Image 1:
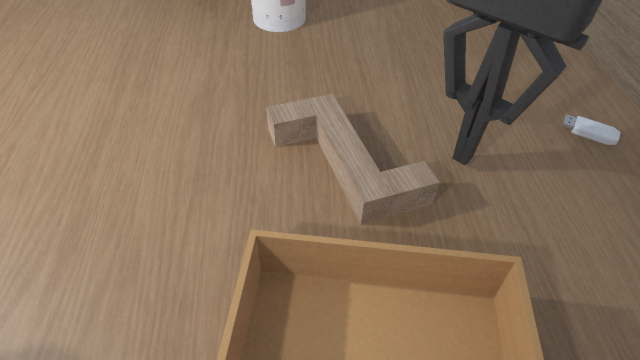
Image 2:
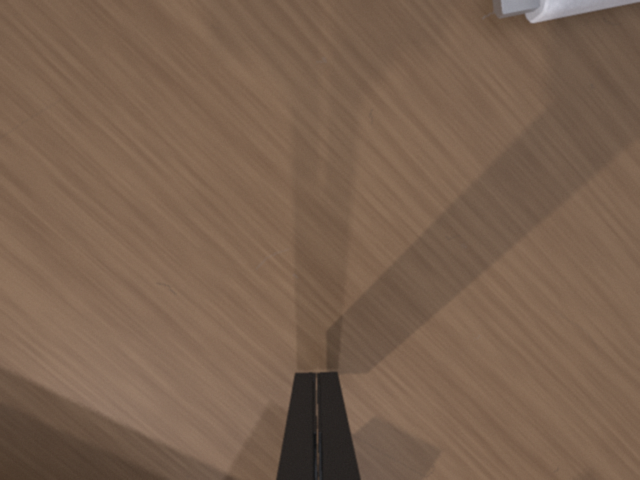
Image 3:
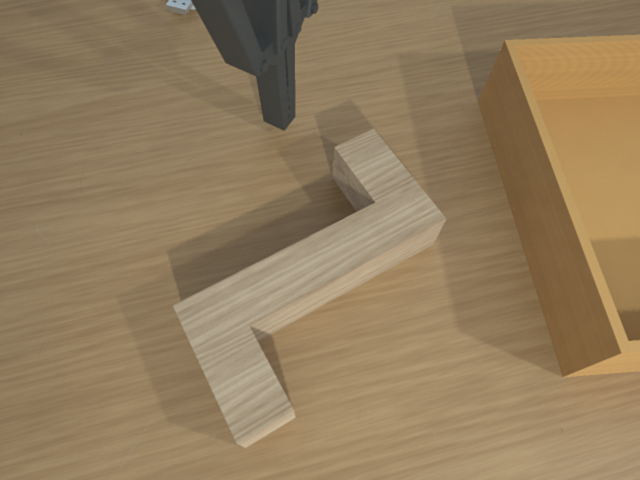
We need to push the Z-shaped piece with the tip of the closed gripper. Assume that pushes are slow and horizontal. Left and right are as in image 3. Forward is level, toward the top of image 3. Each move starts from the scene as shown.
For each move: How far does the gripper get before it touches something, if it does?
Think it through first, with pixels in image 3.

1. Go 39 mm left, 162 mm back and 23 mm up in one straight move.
Path of the gripper's tip: (279, 118) to (139, 441)
Height above the table: 7 mm to 30 mm
After 97 mm, a finger hits the Z-shaped piece at (217, 282).
Answer: About 97 mm

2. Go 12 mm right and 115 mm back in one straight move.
Path of the gripper's tip: (279, 118) to (298, 326)
Height above the table: 7 mm to 7 mm
After 76 mm, a finger hits the Z-shaped piece at (294, 244).
Answer: About 76 mm
